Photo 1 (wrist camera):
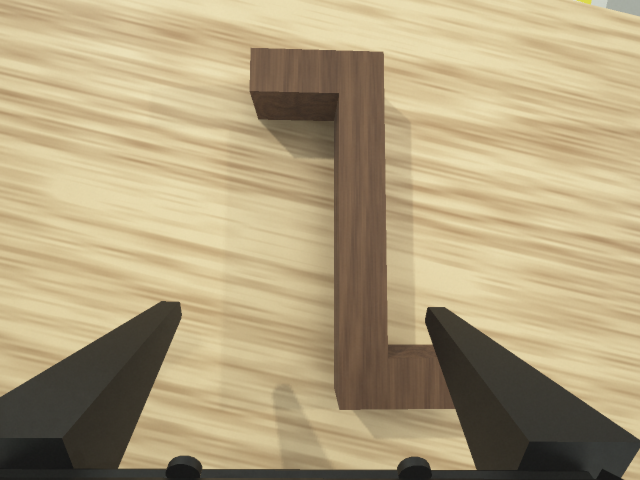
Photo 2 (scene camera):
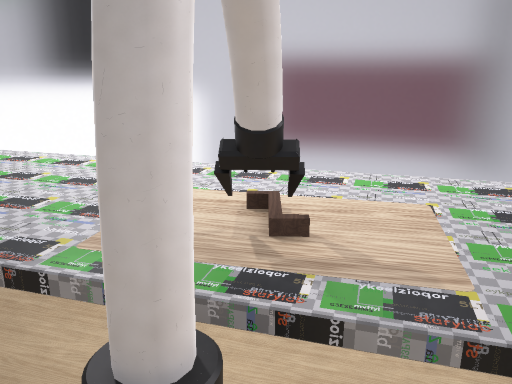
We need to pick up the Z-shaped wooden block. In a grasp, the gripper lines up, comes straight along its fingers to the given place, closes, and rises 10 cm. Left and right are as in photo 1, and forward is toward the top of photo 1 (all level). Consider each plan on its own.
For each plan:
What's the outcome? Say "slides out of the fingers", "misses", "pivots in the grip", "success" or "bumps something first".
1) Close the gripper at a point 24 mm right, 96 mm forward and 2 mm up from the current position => misses
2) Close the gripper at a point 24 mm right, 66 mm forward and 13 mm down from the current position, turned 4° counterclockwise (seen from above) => misses
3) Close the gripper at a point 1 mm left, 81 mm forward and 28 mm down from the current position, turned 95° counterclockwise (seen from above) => success
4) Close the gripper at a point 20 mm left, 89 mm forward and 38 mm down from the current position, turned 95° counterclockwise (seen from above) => success
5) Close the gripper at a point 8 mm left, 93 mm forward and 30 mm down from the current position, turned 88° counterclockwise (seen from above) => success
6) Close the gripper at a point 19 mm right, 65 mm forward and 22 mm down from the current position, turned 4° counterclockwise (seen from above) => success
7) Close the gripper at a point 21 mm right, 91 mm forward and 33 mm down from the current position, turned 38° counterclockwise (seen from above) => success
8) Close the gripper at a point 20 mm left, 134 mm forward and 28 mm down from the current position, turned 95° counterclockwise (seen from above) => bumps something first
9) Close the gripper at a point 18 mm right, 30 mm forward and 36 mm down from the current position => success
